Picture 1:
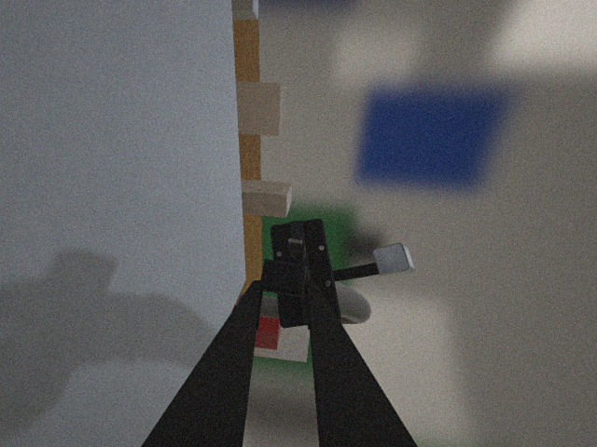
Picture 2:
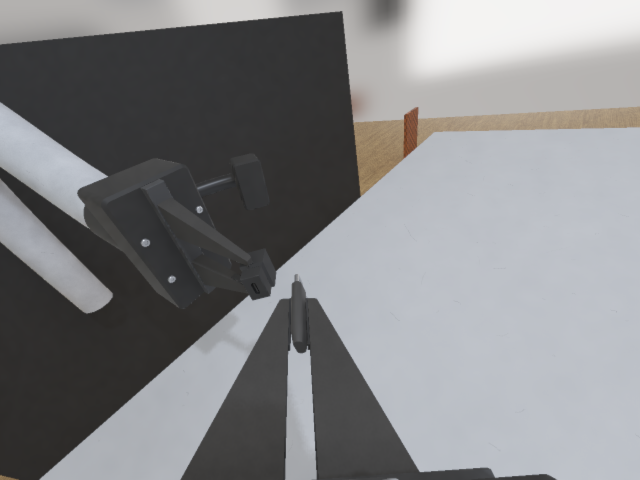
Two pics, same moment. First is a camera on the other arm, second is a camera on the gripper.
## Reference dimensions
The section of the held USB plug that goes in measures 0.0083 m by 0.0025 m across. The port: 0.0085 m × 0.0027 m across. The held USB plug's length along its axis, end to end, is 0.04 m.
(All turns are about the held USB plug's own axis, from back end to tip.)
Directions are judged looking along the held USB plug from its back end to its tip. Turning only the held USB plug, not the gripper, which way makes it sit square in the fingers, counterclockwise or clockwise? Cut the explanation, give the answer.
Clockwise
